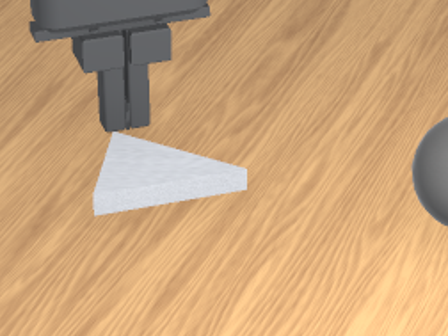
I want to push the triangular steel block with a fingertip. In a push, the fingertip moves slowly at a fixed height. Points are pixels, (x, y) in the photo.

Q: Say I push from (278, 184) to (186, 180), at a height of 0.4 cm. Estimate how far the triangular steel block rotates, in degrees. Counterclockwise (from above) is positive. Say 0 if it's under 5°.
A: 0
